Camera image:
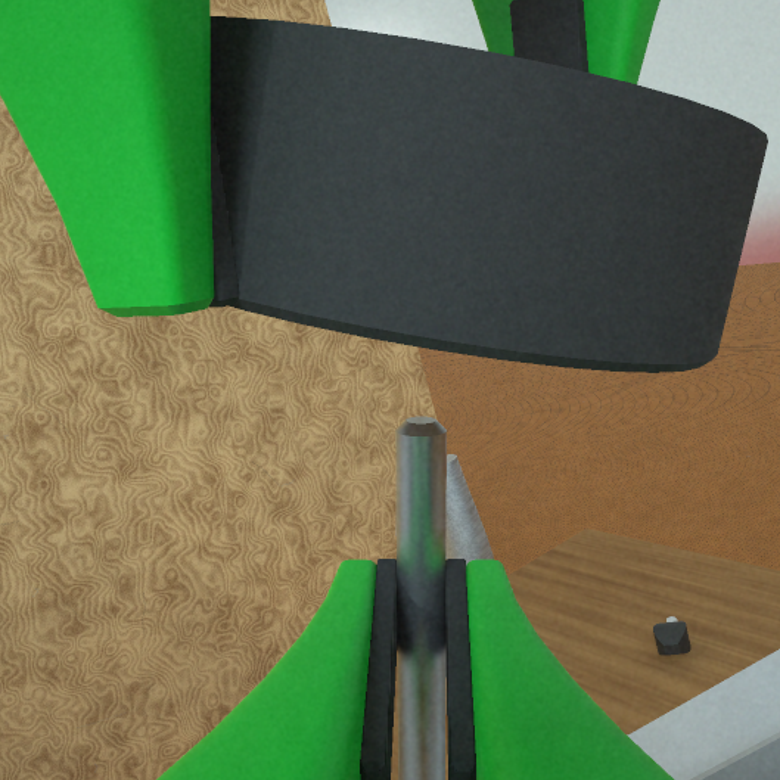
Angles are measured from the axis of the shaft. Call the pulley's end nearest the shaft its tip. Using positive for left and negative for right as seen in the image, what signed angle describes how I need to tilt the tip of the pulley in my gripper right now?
-9.9°
